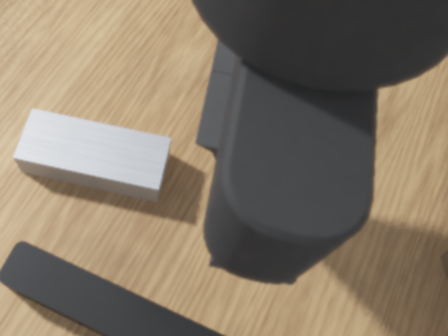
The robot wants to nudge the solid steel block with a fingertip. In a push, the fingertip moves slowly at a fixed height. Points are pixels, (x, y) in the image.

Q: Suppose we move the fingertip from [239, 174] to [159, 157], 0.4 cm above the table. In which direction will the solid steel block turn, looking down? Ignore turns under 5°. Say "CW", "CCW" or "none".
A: none
